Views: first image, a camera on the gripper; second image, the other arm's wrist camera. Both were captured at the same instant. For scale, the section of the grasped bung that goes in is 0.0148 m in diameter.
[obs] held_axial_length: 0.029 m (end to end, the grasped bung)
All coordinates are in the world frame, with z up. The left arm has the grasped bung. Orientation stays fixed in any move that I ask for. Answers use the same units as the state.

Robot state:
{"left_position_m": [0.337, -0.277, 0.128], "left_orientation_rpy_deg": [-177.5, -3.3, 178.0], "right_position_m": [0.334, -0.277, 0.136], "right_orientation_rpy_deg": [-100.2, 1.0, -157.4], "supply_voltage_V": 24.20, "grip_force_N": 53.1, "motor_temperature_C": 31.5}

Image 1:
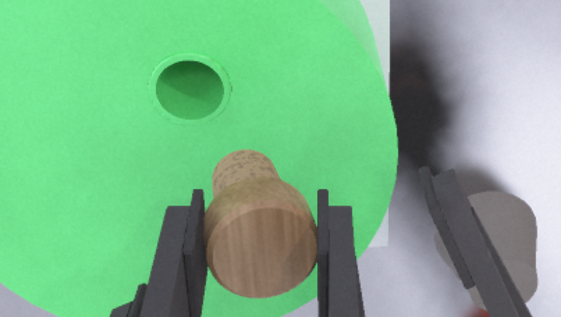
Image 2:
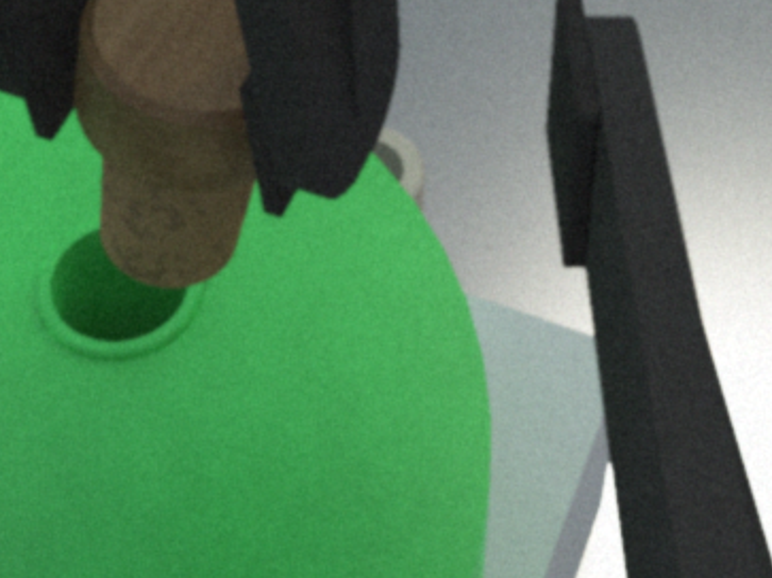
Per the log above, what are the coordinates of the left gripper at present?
[0.337, -0.277, 0.128]
